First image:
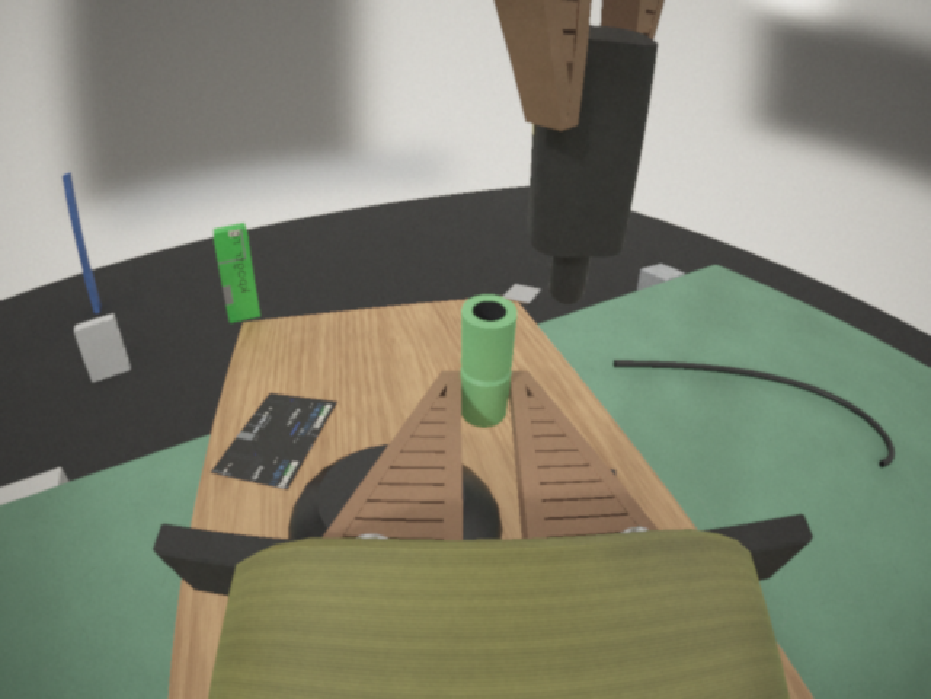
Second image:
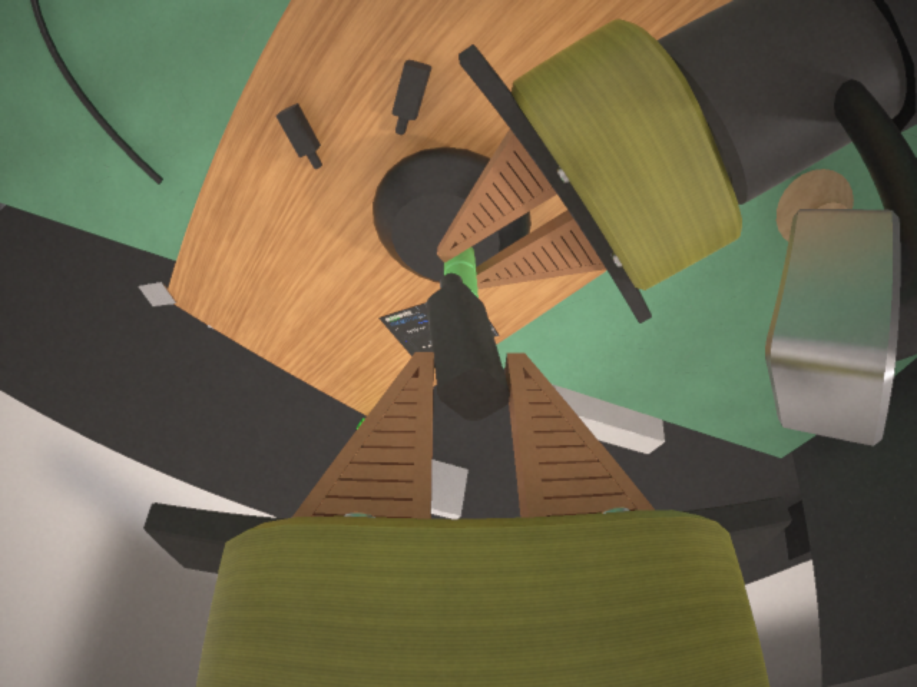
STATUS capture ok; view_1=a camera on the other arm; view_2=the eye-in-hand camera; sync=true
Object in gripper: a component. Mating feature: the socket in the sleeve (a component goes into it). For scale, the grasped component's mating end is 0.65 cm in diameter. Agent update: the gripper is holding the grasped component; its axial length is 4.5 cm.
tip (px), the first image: (565, 294)
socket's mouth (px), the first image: (489, 310)
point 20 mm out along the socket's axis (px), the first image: (494, 216)
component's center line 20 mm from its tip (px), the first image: (579, 194)
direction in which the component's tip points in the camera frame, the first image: [0.04, 0.67, 0.74]
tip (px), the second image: (450, 280)
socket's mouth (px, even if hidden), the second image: (461, 301)
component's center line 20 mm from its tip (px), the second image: (460, 324)
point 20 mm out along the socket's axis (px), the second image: (463, 344)
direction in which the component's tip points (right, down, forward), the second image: [-0.11, -0.65, 0.75]
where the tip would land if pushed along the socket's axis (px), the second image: (450, 265)
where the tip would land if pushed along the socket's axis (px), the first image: (559, 329)

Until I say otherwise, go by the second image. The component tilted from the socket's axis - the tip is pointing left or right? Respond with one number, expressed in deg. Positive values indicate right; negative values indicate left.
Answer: -6

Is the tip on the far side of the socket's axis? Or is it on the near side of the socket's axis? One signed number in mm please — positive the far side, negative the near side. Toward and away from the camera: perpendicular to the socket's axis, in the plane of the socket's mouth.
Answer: -14

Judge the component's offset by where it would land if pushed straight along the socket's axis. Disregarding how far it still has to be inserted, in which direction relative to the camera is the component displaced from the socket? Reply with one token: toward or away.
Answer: toward

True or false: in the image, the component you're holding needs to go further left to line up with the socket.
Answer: False

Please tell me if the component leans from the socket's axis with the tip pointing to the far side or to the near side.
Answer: far side

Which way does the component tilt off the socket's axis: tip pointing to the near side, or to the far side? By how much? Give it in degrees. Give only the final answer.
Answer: far side, 2°

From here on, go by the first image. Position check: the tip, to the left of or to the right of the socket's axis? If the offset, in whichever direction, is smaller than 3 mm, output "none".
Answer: right

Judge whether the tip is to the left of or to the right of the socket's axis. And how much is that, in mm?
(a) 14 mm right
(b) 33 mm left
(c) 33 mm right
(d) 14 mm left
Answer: a

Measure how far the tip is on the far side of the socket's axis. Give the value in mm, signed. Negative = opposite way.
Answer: -3

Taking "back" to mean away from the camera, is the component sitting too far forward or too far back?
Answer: too far forward
